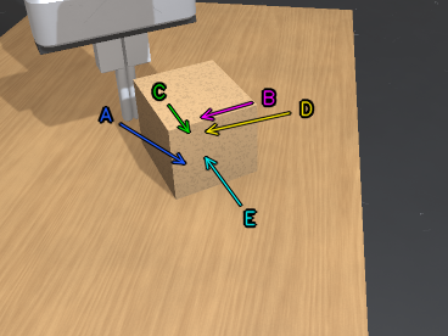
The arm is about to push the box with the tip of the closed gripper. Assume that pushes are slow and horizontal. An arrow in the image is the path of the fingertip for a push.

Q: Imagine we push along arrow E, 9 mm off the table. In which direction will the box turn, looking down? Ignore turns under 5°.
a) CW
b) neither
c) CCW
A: b

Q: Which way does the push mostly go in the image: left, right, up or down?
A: up
